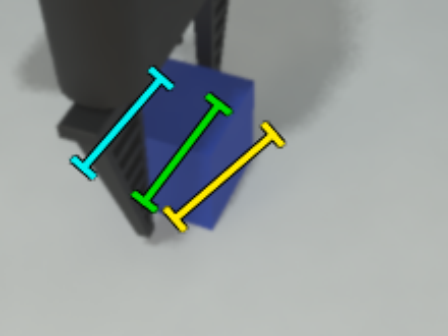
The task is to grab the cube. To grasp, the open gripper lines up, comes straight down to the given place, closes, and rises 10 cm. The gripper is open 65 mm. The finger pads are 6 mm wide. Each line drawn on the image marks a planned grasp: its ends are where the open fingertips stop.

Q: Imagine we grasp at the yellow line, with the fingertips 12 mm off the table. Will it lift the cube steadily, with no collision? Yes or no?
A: No
